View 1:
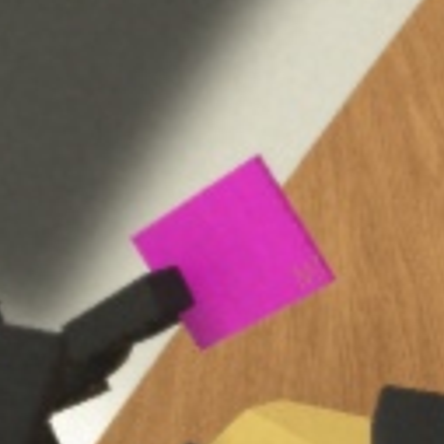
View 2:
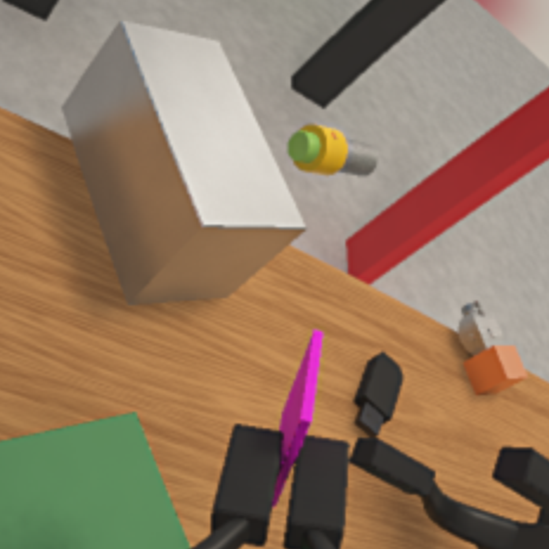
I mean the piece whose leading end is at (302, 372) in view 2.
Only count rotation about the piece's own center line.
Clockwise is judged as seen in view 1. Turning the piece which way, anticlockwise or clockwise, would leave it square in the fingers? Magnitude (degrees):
10.1° clockwise
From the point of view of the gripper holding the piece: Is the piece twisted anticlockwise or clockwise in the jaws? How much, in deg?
10.1° clockwise
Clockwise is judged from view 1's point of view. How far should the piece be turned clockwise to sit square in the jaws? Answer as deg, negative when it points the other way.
10.1
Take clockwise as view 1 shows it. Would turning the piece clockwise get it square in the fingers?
yes
